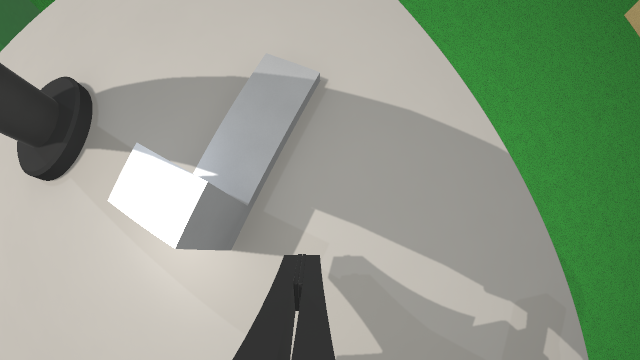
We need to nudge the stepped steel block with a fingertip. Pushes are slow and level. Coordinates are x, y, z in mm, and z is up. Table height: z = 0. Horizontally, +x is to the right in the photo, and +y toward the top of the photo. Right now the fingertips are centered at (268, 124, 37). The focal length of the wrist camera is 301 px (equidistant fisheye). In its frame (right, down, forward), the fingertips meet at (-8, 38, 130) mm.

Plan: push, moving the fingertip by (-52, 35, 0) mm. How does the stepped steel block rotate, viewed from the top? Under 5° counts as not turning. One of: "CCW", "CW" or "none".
CW

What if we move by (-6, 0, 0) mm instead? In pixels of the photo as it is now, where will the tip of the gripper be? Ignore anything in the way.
(289, 266)

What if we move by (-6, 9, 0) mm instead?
(290, 245)

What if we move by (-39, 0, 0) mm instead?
(219, 263)

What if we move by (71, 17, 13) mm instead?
(465, 223)
